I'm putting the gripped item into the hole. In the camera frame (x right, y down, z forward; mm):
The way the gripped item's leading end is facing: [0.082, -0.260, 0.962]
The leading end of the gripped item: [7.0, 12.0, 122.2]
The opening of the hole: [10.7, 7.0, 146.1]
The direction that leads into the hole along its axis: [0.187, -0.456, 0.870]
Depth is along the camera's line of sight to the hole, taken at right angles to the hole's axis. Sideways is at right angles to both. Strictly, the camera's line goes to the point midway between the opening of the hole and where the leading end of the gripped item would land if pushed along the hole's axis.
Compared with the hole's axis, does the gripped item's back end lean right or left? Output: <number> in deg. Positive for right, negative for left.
3.5
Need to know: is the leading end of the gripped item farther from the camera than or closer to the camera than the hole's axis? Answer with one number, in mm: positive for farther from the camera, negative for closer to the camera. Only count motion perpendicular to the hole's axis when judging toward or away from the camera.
-6.7
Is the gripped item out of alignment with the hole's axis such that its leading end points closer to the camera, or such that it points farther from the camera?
Farther
